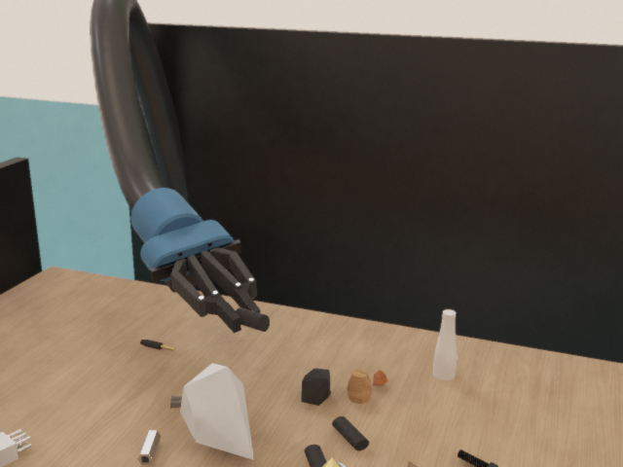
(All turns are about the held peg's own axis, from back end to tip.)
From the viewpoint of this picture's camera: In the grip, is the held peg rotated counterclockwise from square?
No
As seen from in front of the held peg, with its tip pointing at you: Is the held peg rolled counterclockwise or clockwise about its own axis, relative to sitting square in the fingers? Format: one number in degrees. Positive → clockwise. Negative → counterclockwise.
18
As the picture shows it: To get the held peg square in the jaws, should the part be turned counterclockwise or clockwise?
Counterclockwise
